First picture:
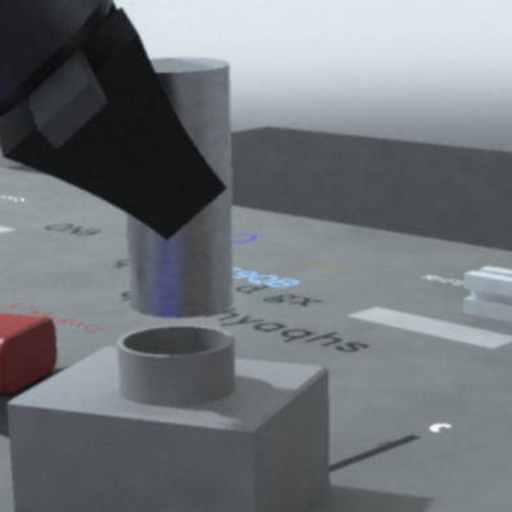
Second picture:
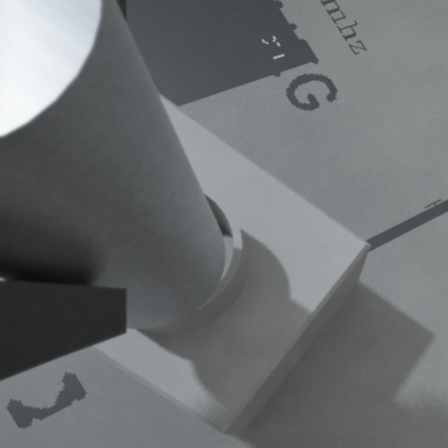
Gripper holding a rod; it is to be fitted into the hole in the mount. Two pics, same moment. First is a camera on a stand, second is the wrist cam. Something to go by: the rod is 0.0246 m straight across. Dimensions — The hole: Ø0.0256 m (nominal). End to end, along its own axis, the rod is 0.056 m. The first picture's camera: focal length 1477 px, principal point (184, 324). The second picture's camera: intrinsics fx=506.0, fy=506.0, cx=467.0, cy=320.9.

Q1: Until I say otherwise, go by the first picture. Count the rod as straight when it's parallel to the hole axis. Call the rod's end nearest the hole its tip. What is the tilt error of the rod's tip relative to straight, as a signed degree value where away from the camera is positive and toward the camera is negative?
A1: +2.7°

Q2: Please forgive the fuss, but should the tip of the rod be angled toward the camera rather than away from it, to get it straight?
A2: Yes

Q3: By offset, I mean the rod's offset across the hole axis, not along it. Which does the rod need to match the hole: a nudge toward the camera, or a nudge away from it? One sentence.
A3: It needs a nudge away from the camera.
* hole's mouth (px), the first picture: (175, 340)
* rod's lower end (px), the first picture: (181, 302)
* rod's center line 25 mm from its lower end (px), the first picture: (178, 199)
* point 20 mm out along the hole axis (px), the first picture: (172, 259)
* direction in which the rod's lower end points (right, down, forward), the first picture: [0.03, 0.95, 0.30]
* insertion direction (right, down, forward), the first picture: [0.03, 0.97, 0.26]
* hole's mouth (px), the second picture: (156, 243)
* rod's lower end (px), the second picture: (141, 253)
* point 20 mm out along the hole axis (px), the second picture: (120, 194)
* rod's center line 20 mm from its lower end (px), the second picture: (93, 206)
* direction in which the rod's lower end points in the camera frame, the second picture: [-0.30, 0.17, 0.94]
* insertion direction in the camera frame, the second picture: [-0.30, 0.21, 0.93]
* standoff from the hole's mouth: 10.8 mm
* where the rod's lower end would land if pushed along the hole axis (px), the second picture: (159, 273)
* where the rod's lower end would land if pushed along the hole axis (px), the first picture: (183, 346)

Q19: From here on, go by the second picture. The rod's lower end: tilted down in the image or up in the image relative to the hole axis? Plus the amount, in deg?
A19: 2.7° up

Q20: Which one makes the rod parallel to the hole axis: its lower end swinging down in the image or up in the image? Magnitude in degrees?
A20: 2.7° down
